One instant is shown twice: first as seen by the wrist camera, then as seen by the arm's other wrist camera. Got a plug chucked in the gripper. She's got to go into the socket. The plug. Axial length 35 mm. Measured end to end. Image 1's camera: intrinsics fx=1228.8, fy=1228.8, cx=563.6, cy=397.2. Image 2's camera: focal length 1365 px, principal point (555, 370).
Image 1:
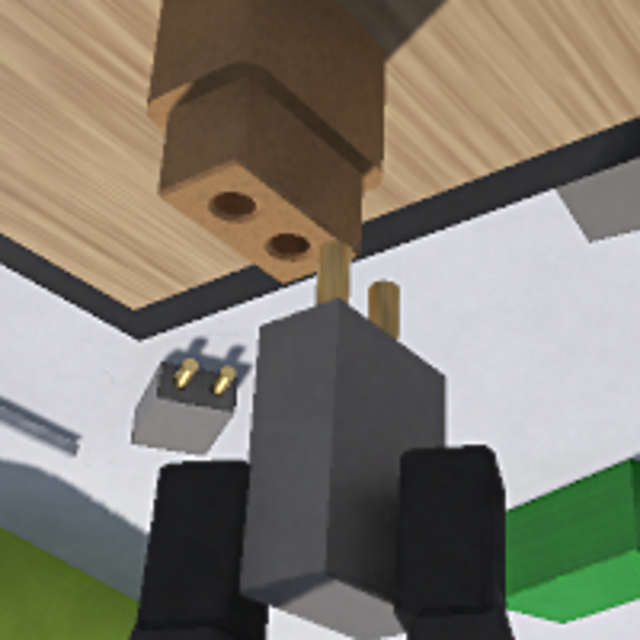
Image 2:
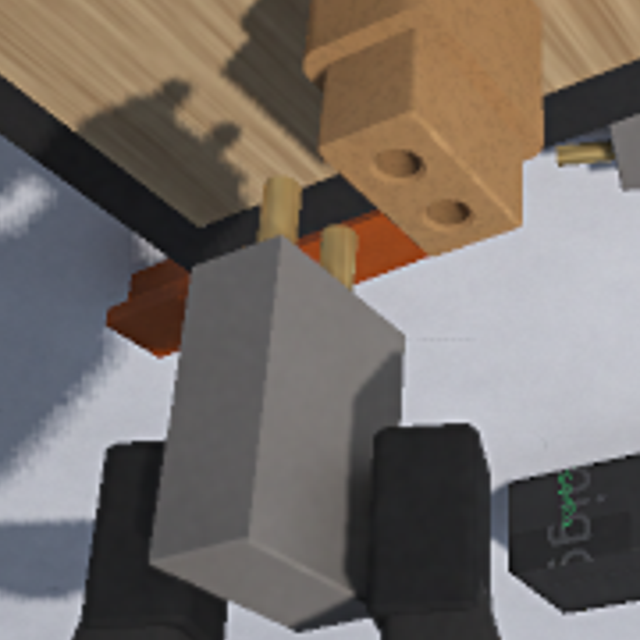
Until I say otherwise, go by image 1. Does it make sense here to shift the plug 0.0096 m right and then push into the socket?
No. That move goes the wrong way. Shift the plug 0.0096 m left. Then guide it straight in.
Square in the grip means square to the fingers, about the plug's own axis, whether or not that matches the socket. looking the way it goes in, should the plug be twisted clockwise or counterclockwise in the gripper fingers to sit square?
clockwise
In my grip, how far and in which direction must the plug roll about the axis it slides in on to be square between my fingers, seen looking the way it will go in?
24.2° clockwise
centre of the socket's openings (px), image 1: (262, 228)
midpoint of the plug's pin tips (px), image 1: (360, 270)
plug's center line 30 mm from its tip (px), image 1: (347, 558)
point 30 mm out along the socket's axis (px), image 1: (238, 514)
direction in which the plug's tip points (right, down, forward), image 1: [-0.04, -0.88, 0.47]
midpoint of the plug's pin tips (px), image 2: (311, 212)
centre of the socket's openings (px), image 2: (423, 192)
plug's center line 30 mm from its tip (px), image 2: (280, 532)
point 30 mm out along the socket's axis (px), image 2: (407, 496)
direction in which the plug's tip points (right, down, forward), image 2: [-0.01, -0.87, 0.50]
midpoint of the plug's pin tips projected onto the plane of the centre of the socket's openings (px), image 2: (315, 177)
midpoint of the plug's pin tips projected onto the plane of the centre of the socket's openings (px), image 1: (361, 237)
